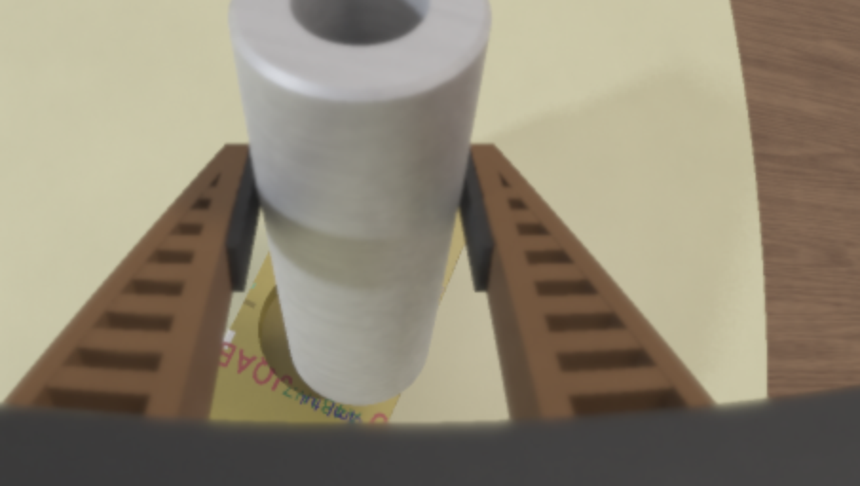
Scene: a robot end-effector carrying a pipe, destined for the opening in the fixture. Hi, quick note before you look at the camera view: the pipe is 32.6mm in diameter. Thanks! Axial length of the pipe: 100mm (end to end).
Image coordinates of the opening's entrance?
(329,329)

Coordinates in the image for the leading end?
(359,339)

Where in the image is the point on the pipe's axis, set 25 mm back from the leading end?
(359,289)

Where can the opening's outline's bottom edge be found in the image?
(328,399)

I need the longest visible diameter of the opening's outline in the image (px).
142

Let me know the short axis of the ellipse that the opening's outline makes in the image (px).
138

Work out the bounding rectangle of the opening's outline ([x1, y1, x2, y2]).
[258, 261, 399, 399]

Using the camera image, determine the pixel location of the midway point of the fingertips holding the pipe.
(359,165)

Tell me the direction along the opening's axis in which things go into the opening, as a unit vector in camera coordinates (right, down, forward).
[-0.05, 0.37, 0.93]

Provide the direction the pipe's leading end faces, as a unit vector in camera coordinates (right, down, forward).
[0.00, 0.60, 0.80]

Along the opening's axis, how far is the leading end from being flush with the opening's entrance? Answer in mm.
Hard to tell when looking along the axis: about 22 to 43 mm. A side view would settle it.

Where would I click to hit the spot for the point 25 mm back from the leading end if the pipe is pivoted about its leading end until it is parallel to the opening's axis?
(366,320)

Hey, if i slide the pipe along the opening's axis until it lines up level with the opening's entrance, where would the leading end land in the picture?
(353,354)

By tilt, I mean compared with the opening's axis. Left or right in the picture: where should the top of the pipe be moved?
Right

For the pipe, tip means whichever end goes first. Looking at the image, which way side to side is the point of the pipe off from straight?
Right

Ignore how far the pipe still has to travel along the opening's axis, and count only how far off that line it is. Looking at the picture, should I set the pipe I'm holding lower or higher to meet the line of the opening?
higher

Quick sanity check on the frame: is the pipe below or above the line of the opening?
Below

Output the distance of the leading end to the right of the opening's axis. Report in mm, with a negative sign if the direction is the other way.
7

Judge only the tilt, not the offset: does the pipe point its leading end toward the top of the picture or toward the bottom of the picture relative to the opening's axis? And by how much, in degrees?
15° down

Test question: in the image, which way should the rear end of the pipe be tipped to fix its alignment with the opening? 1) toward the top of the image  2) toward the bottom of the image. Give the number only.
2
